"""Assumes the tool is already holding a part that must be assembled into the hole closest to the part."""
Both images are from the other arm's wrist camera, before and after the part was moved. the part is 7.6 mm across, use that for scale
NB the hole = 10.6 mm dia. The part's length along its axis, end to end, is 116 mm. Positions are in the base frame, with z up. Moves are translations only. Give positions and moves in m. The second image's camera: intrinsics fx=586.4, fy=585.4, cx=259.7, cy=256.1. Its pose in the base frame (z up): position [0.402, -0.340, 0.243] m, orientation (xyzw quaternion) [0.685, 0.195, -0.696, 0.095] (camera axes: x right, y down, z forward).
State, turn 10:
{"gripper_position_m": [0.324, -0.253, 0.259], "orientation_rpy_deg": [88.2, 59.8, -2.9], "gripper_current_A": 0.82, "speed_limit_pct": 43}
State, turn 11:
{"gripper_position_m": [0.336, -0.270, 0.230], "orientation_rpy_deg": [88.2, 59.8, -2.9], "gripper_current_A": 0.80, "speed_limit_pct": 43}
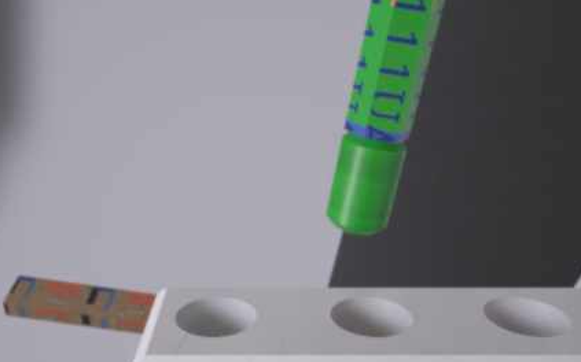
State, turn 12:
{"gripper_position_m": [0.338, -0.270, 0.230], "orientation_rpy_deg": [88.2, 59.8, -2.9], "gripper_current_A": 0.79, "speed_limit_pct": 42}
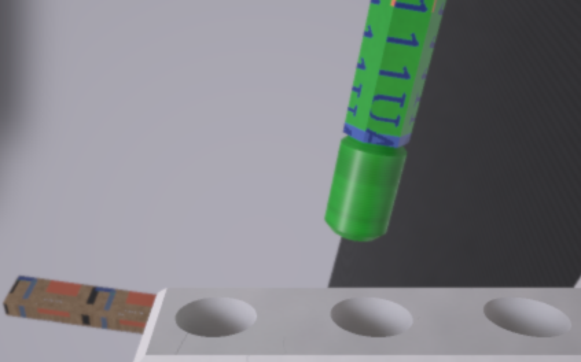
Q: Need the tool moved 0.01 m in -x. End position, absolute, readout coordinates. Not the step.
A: [0.328, -0.270, 0.230]

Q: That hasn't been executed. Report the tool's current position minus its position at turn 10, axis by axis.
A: [0.014, -0.017, -0.029]
